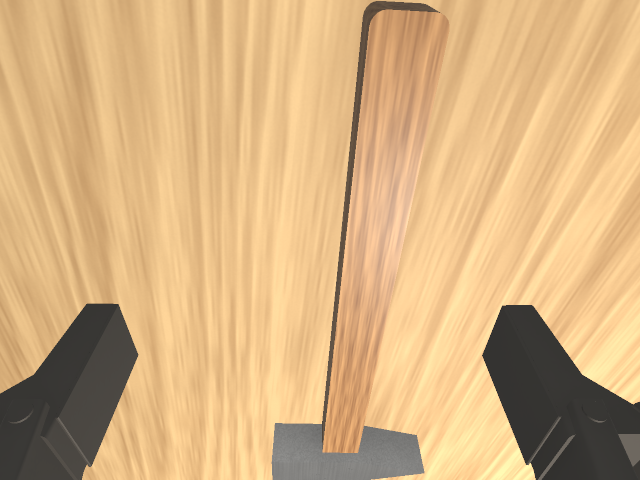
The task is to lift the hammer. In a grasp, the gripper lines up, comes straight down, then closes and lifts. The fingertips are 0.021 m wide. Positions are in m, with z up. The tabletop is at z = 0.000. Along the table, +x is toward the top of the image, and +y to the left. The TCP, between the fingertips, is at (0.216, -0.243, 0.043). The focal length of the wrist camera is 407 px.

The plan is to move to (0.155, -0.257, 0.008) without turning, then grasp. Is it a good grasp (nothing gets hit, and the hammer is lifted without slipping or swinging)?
Yes.
